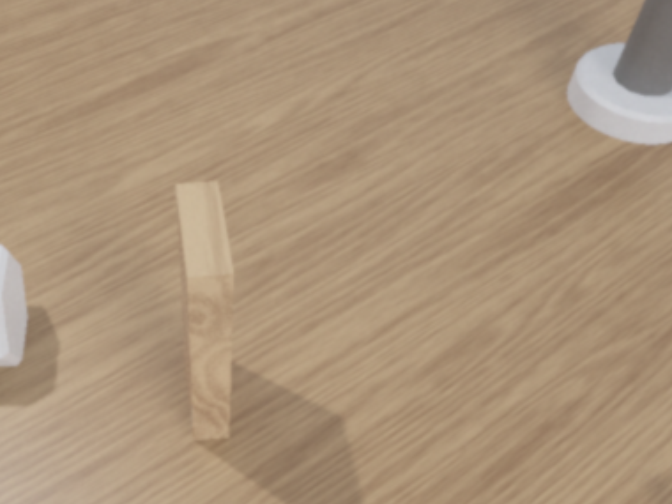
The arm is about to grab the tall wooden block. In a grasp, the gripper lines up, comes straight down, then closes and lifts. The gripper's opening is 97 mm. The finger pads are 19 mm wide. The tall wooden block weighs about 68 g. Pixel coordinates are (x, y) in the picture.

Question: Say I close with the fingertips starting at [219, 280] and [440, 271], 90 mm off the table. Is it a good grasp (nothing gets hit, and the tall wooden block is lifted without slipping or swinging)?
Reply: No.
